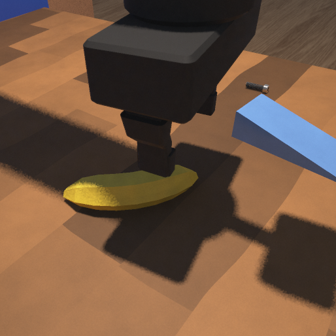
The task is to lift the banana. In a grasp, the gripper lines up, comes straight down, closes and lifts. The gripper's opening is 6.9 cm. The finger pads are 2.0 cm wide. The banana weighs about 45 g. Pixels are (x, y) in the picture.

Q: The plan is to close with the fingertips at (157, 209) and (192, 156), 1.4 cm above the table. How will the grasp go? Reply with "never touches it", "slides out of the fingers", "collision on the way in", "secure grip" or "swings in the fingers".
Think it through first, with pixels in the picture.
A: Way in: clear.
The fingers overlap it by 1.1 cm from their tips.
They meet a corner or a slope.
That's too steep for friction to hold.
Answer: slides out of the fingers
